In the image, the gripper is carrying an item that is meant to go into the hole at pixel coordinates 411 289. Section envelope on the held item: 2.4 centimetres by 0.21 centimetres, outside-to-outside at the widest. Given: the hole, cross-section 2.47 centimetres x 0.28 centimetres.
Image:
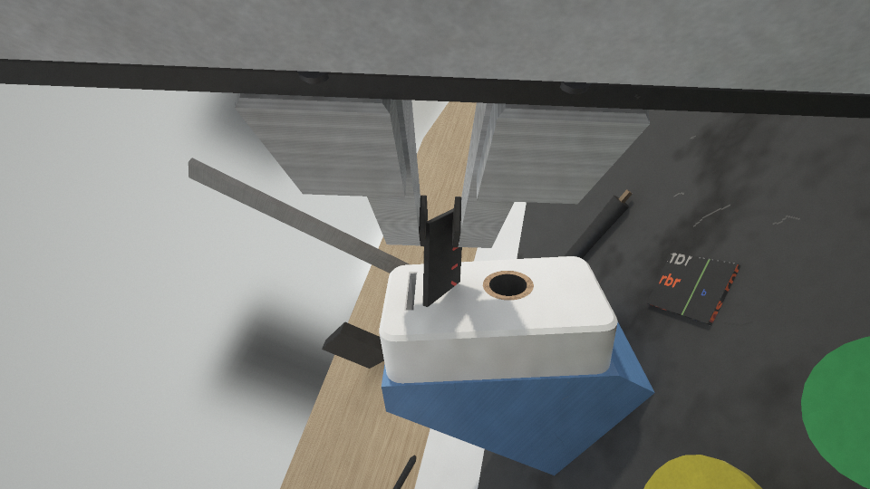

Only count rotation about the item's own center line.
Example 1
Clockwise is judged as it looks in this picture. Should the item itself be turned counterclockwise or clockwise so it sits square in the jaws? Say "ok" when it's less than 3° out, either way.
counterclockwise

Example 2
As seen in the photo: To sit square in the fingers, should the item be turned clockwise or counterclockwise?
counterclockwise

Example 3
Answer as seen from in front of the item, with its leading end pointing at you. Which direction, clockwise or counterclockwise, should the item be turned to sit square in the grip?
clockwise

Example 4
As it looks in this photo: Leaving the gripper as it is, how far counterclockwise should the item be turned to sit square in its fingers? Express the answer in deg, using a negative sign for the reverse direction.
31
